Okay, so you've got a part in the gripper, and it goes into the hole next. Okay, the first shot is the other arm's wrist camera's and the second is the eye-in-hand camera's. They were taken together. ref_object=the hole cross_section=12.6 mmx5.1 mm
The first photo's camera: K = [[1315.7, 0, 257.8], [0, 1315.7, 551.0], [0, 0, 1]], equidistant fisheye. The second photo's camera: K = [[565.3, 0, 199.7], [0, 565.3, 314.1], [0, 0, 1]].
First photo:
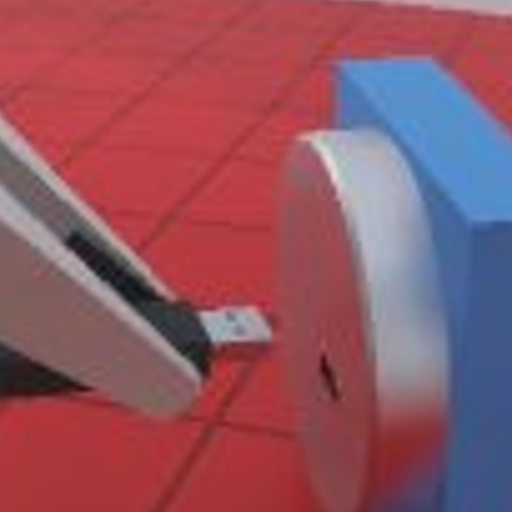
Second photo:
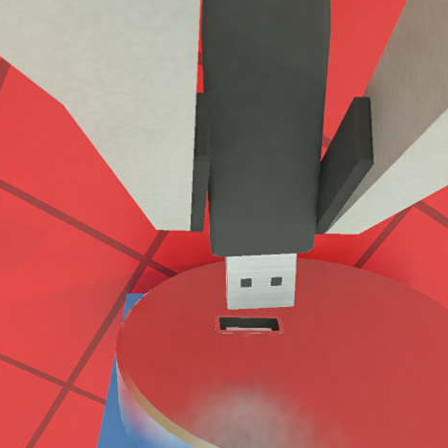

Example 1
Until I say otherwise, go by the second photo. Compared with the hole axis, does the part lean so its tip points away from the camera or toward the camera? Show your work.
If it were straight, the part would be seen about 60° from end-on
It's seen about 55° from end-on
Its back end leans 60 - 55 = 5° toward the camera, so its tip points away from the camera
=> away
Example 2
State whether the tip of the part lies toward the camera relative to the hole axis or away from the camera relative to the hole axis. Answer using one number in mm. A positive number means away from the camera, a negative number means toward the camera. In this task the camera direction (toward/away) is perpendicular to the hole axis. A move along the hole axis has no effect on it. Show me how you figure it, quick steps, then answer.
The second photo: tip at (259,301), hole at (249,324)
The first photo: tip at (264,332), hole at (329,379)
Let g be the gap along the axis, d the offset away from the second photo's camera, and s the offset to the right in the second photo
s ≈ 1.7 mm
In the second photo it looks 4.3 mm out along the axis: 0.84 g + 0.54 d = 4.3
In the first photo it looks -9.8 mm across the axis (down is positive): 0.76 d - 0.65 s = -9.8
Solving: g = 12.5 mm, d = -11.4 mm
=> -11.4
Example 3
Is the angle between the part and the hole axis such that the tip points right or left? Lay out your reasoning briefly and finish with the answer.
Tip at (259,301)
30 mm back along its center line: (262,140)
If it were straight, that would be at (275,136)
The difference has a component of 13.3 px left
At about 6.5 px/mm, that's 13.3 / 6.5 = 2.0 mm
Its back end leans asin(2.0 / 30) = 4° that way, so its tip points right
=> right
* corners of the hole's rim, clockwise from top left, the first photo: (321,350), (338,385), (337,408), (321,373)
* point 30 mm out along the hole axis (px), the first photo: (171,397)
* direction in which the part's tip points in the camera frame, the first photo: [0.96, -0.13, 0.26]
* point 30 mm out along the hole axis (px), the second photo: (261,187)
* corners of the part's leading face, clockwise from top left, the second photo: (226,296), (290,293), (294,307), (227,310)
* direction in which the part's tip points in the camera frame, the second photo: [0.05, 0.81, 0.58]
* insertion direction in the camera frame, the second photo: [-0.03, 0.85, 0.53]
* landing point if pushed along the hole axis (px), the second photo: (254,356)
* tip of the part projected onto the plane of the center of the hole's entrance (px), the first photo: (331,325)
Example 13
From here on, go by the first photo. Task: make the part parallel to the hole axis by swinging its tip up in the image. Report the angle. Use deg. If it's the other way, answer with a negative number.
1
